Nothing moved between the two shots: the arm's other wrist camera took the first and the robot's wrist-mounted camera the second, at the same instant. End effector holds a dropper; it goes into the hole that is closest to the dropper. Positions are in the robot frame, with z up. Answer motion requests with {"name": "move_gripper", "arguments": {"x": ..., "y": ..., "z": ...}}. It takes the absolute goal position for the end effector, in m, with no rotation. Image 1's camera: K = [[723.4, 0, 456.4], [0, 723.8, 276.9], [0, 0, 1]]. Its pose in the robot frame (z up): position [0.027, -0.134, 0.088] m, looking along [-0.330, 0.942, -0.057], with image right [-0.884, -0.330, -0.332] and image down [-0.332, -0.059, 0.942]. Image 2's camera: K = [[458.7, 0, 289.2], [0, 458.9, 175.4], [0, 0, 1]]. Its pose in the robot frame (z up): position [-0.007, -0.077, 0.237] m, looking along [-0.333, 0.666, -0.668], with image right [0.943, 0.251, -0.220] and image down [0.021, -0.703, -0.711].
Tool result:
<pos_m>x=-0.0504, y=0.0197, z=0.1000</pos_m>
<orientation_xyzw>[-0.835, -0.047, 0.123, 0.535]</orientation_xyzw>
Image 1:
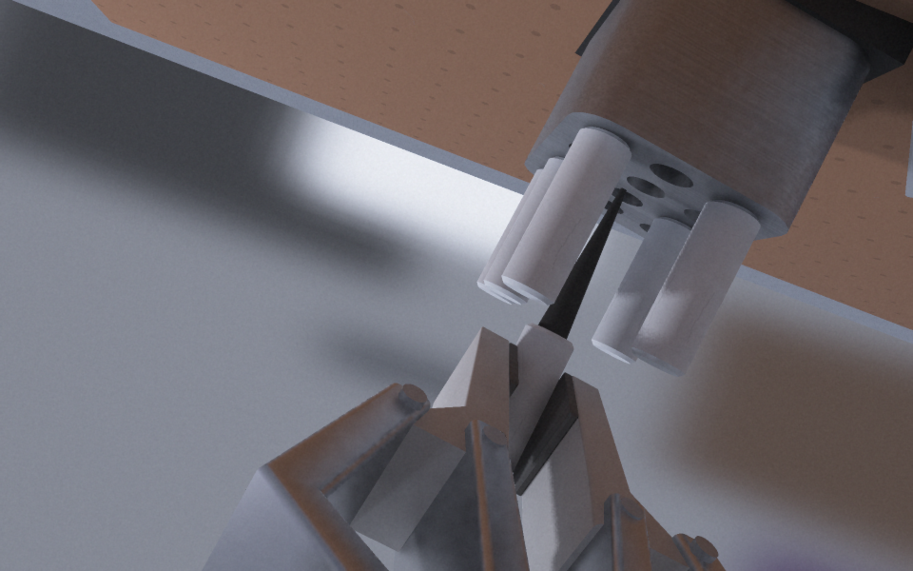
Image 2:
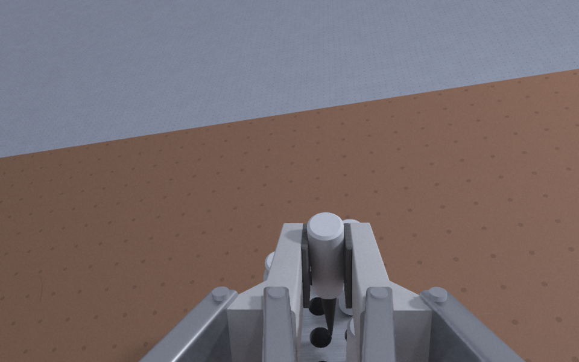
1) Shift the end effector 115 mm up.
{"name": "move_gripper", "arguments": {"x": -0.0504, "y": 0.0197, "z": 0.2150}}

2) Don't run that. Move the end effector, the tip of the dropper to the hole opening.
{"name": "move_gripper", "arguments": {"x": -0.0553, "y": 0.0188, "z": 0.0976}}

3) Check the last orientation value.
[-0.835, -0.047, 0.123, 0.535]
